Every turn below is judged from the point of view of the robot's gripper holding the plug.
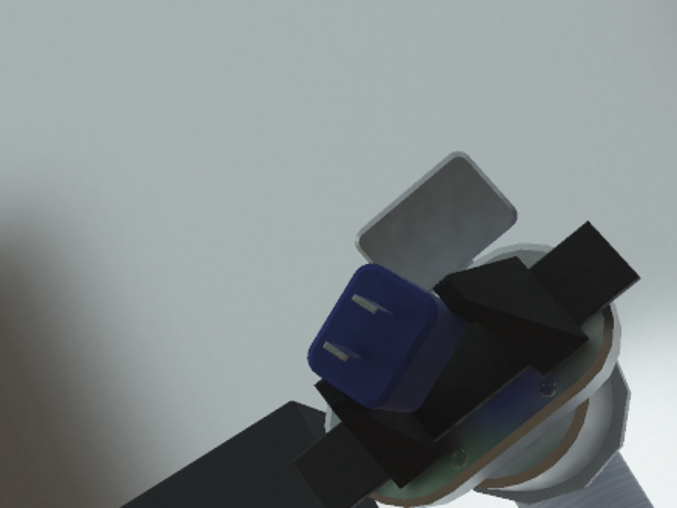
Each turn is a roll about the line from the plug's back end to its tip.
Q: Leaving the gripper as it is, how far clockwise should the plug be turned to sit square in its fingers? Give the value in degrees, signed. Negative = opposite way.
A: -19
